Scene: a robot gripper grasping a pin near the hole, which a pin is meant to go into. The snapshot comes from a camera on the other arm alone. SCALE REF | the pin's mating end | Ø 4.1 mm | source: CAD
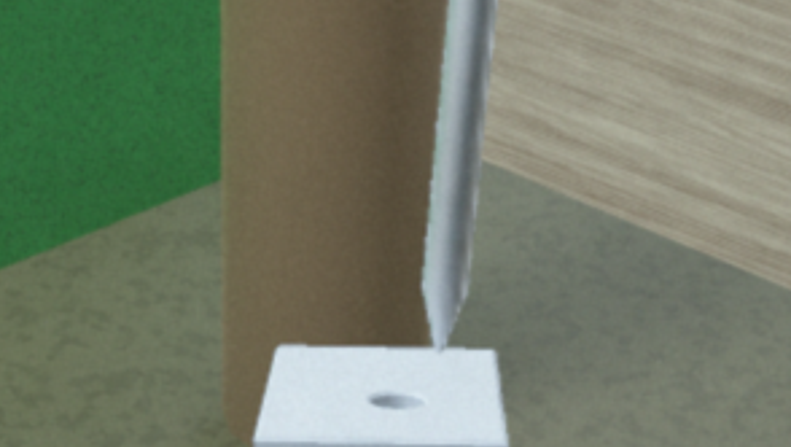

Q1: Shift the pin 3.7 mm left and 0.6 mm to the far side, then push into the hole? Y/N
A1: No. Swing the pin's back end 4 degrees left and 6 degrees to the far side, pivoting on its tip. Then make that move, and slide it straight in.

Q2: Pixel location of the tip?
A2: (439, 352)

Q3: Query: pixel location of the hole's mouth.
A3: (397, 399)

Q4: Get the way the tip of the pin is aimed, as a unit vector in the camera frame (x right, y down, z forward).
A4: [-0.08, 0.92, 0.39]

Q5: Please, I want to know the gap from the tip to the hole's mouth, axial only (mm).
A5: 4.7

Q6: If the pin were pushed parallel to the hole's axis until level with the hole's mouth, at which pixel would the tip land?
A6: (437, 402)
